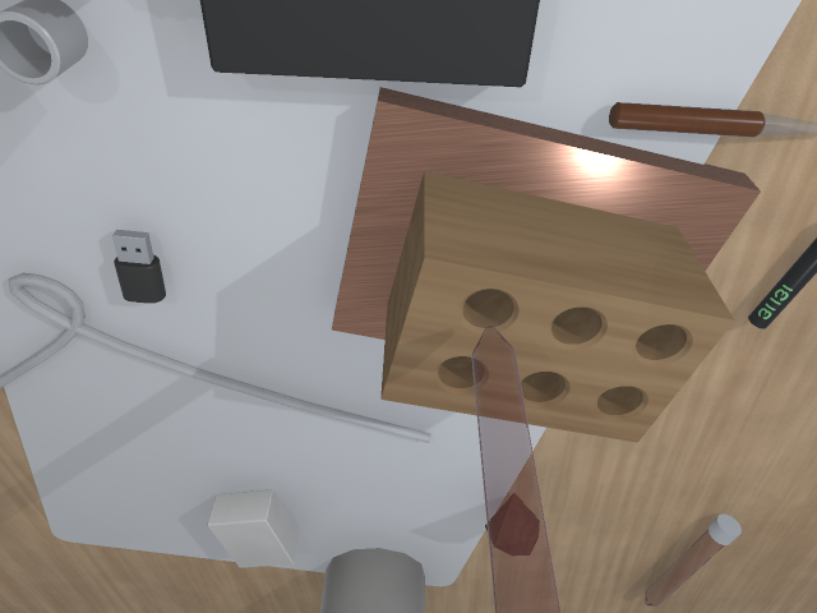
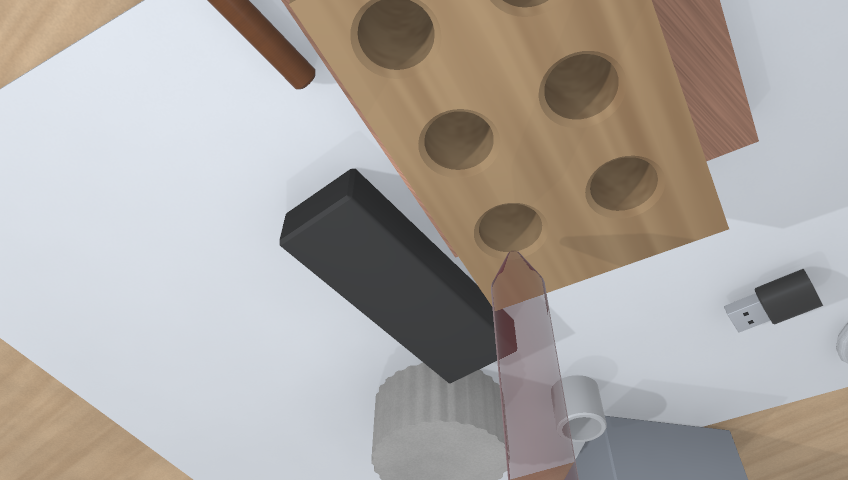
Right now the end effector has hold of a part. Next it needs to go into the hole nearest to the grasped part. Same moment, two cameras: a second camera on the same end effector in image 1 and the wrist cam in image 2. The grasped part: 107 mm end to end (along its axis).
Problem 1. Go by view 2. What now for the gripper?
It's lined up and straight, so slide it straight in.
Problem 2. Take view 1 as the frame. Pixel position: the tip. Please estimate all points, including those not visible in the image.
[490, 329]
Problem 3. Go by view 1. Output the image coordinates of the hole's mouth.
[488, 312]
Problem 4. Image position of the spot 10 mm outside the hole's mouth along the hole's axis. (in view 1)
[491, 336]
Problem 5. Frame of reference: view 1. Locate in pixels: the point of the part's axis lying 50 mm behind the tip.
[511, 488]
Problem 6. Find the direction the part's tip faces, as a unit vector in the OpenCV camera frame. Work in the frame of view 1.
[0.02, -0.64, 0.76]
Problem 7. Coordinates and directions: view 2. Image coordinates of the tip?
[513, 255]
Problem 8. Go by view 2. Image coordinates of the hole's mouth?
[510, 232]
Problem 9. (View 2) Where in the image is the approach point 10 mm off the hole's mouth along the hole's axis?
[514, 261]
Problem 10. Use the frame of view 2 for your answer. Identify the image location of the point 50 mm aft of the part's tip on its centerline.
[539, 449]
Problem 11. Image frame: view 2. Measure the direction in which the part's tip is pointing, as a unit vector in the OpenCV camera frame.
[0.02, -0.64, 0.76]
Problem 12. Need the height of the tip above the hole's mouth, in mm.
8 mm
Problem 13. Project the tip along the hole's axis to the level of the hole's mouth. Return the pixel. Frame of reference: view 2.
[510, 233]
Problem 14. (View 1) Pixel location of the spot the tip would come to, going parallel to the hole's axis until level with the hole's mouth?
[487, 311]
